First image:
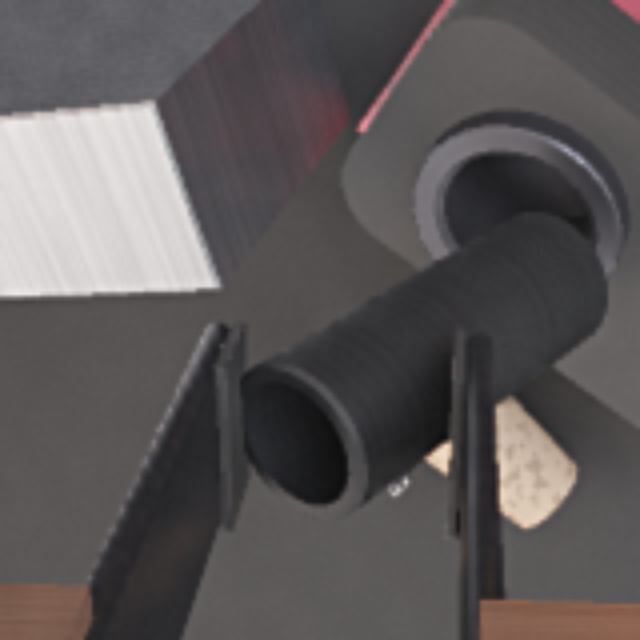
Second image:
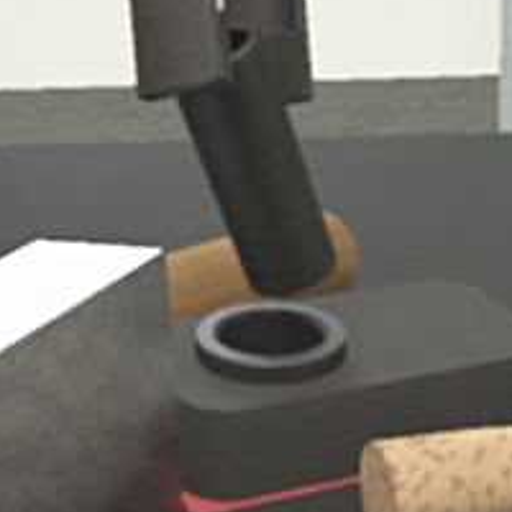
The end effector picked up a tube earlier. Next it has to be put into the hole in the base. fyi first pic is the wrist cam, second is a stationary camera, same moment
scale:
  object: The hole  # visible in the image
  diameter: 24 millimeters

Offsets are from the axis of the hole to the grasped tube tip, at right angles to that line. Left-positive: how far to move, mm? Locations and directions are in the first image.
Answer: 8 mm

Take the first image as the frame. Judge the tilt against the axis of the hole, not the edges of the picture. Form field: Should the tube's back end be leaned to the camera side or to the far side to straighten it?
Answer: The back end should be leaned 4° to the far side.

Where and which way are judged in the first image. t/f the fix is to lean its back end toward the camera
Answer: false

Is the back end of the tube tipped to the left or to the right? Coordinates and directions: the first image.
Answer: left

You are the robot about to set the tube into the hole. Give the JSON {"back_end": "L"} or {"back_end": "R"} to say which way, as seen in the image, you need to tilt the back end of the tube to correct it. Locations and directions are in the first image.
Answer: {"back_end": "R"}

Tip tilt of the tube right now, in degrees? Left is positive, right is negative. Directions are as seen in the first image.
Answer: -20°

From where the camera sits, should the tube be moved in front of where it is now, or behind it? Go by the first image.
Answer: behind

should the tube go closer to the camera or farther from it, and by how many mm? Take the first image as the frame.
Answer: farther from the camera, 3 mm
